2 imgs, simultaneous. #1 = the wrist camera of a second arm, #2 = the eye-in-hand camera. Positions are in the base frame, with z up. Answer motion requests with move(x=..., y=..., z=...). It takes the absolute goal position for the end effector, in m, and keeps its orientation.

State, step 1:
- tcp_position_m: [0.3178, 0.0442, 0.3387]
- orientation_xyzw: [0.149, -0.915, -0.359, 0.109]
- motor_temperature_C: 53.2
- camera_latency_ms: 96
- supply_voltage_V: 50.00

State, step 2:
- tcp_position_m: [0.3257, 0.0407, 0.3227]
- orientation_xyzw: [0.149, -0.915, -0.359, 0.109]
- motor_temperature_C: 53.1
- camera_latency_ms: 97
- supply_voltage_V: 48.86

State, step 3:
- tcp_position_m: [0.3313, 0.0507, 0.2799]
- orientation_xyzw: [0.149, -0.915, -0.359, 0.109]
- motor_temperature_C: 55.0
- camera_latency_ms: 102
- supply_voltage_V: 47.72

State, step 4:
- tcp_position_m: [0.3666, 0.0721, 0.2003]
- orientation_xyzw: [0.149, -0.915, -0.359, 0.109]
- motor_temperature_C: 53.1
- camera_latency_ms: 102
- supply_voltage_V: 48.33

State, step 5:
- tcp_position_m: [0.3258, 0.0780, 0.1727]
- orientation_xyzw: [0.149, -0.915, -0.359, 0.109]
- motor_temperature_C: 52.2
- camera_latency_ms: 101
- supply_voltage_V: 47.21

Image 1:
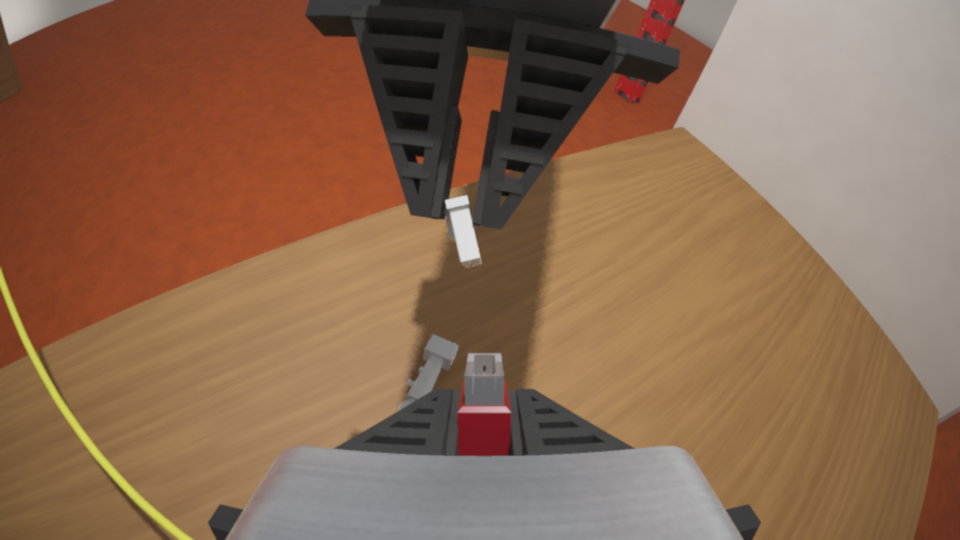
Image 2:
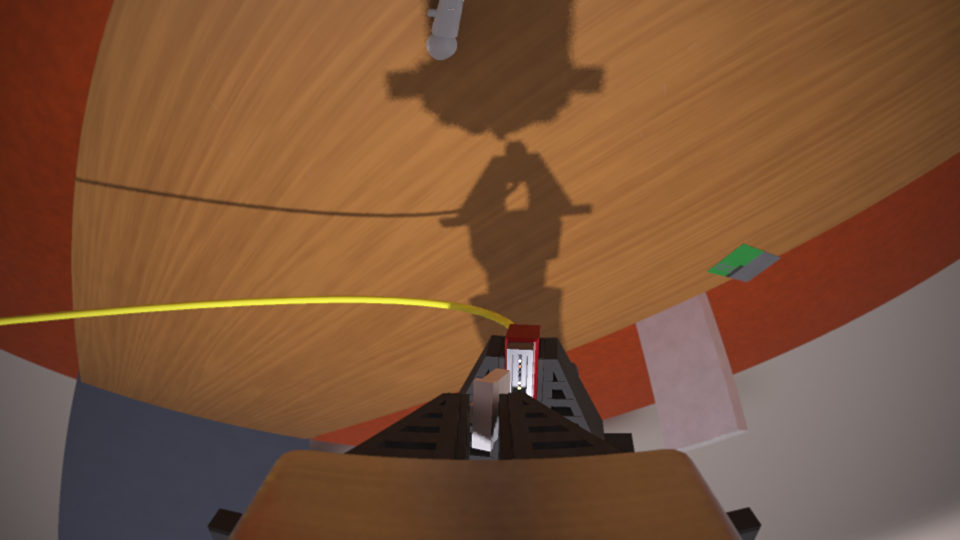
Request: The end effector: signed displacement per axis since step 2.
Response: [0.0001, 0.0373, -0.1500]
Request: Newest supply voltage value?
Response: 47.21 V
